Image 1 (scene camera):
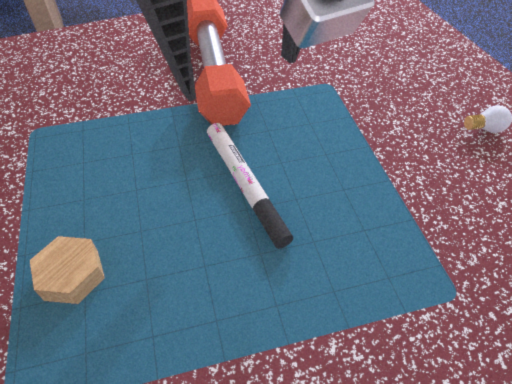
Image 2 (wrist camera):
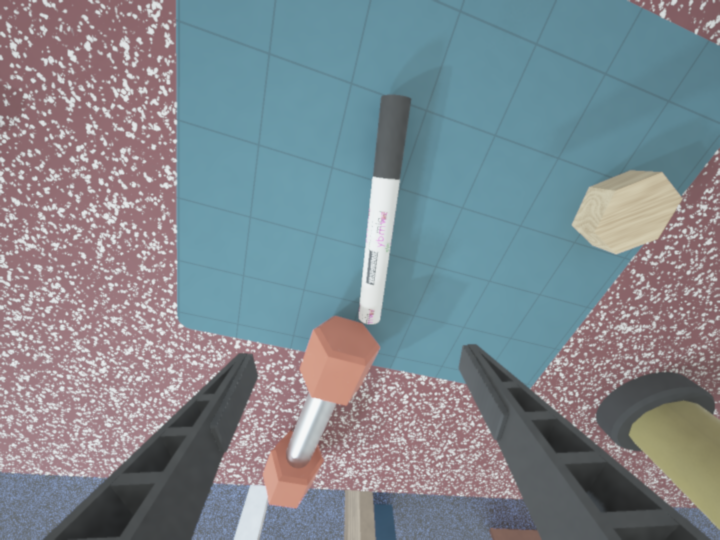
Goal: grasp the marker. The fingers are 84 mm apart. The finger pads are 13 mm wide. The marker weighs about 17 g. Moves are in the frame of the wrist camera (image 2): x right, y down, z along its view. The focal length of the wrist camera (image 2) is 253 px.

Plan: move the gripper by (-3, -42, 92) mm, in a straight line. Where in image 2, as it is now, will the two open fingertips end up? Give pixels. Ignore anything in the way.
(301, 266) and (409, 262)

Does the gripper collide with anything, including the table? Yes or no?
Yes

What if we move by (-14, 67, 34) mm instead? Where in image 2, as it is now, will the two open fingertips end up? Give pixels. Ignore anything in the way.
(256, 465) and (410, 458)

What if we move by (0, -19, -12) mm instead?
(242, 323) and (473, 314)
